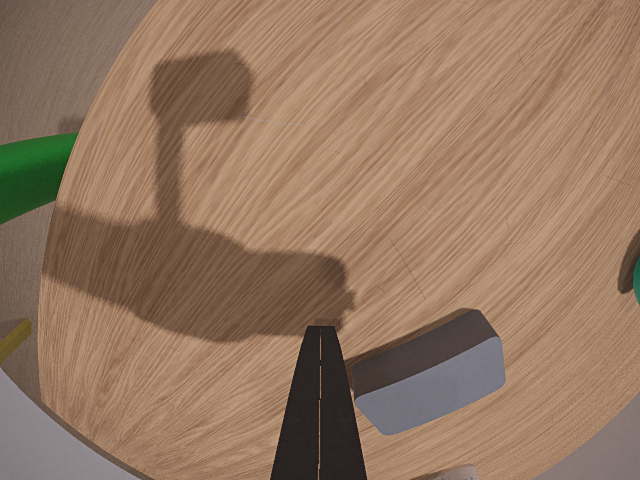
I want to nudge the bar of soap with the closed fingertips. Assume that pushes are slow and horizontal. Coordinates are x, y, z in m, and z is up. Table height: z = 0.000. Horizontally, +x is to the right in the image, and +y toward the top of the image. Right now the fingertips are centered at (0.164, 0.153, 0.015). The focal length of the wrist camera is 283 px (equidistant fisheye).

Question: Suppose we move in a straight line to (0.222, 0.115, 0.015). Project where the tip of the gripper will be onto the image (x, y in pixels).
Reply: (417, 375)

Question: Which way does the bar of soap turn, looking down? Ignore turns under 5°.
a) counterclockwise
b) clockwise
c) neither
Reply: c

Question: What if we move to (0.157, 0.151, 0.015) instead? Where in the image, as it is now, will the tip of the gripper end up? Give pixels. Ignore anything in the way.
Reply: (307, 334)
